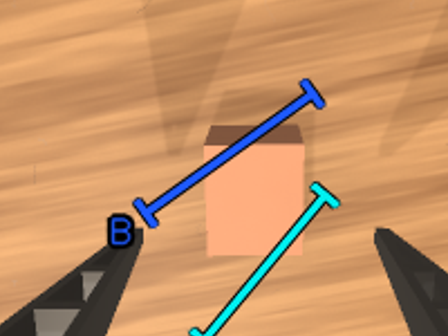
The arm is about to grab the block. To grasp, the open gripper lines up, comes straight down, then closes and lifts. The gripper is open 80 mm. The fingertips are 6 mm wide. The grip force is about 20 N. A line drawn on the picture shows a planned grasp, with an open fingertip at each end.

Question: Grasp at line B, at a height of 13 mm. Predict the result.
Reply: It slips out as the fingers close.
